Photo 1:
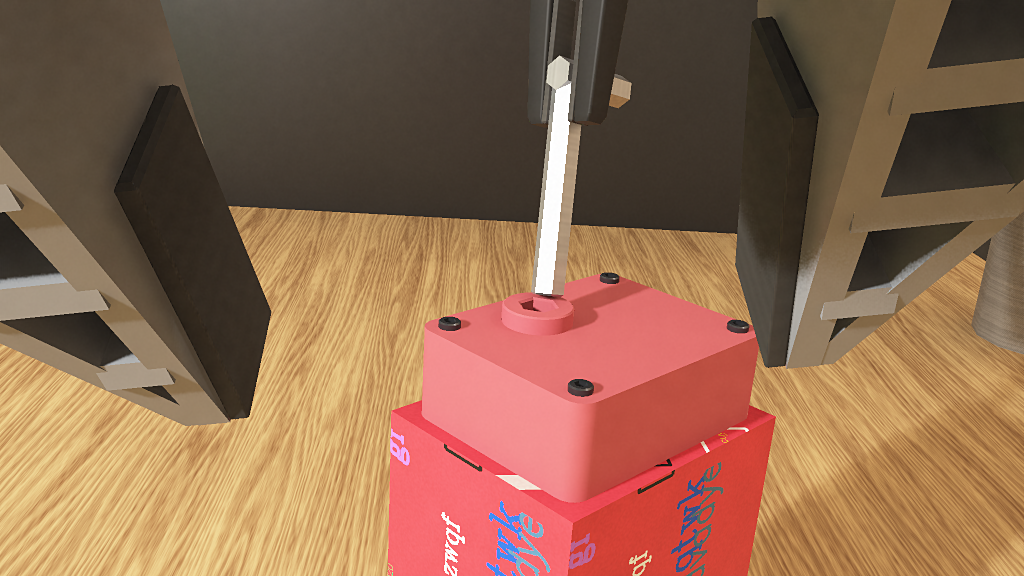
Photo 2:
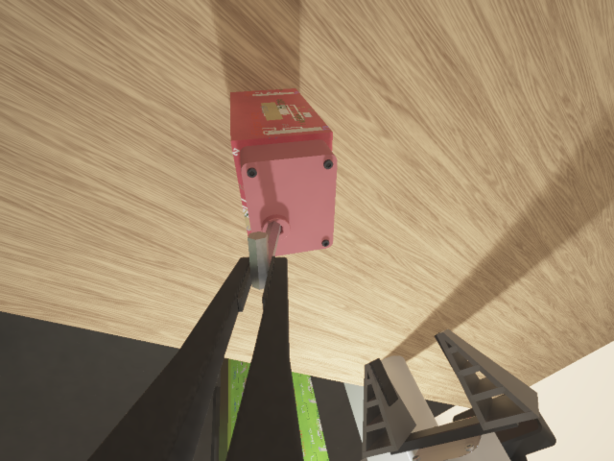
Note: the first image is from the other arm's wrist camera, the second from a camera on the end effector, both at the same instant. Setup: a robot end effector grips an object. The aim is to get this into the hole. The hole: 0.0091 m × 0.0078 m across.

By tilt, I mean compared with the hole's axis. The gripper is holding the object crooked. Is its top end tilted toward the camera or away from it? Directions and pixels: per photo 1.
away
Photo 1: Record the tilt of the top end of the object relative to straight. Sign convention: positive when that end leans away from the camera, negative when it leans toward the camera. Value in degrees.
19°
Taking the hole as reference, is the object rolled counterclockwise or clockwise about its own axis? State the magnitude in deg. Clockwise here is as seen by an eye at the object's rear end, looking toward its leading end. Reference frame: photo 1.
clockwise, 2°
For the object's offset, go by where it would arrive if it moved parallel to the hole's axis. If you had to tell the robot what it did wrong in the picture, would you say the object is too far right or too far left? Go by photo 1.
I'd say it's too far right.
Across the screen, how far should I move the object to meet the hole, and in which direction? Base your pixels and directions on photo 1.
1.9 mm to the left
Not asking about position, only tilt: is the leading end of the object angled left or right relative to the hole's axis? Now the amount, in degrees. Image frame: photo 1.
left, 1°
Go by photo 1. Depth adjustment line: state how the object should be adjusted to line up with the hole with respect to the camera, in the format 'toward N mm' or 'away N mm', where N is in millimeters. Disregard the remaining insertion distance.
toward 3.5 mm
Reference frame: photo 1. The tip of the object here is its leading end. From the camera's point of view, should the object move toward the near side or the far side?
Toward the near side.
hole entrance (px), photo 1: (538, 304)
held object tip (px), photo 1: (547, 295)
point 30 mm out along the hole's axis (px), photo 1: (548, 183)
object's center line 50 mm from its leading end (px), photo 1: (568, 90)
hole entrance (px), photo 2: (276, 230)
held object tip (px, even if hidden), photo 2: (274, 226)
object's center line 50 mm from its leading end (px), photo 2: (261, 271)
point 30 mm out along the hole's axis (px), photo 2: (283, 264)
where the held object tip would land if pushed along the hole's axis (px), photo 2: (274, 225)
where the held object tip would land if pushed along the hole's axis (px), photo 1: (546, 300)
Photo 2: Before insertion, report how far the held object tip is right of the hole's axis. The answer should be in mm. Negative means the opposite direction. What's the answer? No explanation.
-0.6
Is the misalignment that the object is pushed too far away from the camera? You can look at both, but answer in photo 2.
No
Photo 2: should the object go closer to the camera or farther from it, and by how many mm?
farther from the camera, 3.9 mm
